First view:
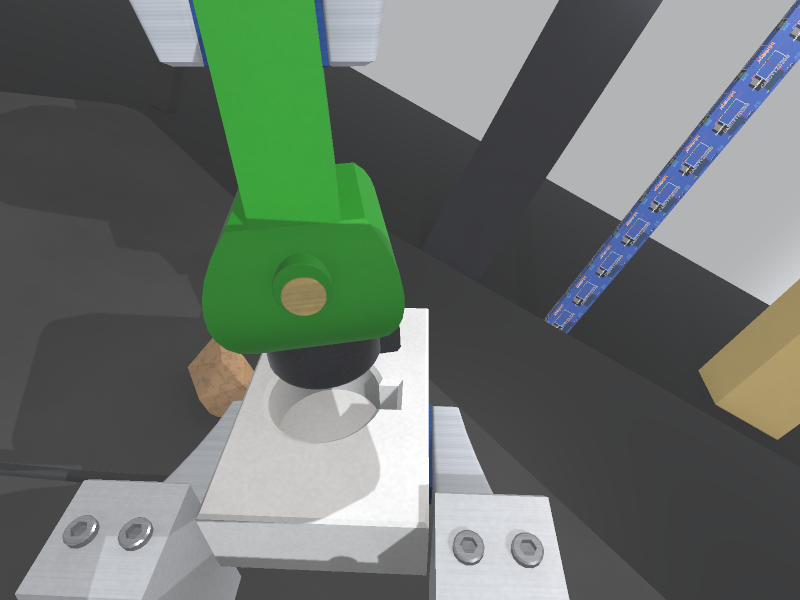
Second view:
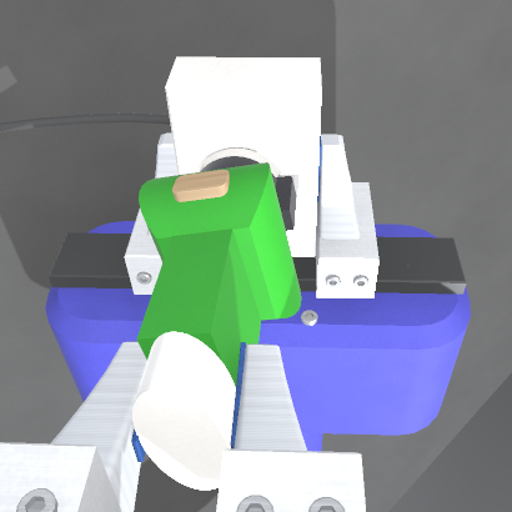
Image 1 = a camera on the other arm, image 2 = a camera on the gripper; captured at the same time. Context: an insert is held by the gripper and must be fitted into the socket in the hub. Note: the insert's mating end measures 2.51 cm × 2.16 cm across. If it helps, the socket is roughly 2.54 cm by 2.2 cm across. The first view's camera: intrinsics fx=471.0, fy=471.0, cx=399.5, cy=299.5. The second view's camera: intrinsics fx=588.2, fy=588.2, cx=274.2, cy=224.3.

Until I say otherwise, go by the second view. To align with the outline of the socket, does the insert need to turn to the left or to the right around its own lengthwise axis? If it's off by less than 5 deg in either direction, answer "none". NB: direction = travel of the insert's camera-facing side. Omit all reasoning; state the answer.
Right

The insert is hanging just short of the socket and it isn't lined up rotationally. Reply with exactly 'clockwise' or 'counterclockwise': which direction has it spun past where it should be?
counterclockwise

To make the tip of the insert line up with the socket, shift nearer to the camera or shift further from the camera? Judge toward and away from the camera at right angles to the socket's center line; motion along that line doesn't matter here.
Further

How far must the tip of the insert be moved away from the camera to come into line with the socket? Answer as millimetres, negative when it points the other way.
3.7

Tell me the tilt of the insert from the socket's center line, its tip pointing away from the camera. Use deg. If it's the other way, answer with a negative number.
3

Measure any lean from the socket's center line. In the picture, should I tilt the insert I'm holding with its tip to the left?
Yes

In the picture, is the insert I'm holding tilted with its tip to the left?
No
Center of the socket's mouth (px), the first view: (324, 392)
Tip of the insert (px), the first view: (326, 351)
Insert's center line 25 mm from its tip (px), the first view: (305, 234)
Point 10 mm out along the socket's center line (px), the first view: (318, 355)
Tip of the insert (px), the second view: (238, 192)
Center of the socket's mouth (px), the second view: (239, 185)
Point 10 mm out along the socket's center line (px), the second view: (235, 209)
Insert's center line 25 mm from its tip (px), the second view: (223, 257)
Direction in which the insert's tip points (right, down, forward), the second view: [0.07, -0.60, 0.79]
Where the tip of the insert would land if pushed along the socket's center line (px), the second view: (240, 174)
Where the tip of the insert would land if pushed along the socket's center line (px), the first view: (330, 378)

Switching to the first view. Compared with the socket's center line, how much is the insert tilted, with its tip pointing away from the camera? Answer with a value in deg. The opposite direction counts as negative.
-4
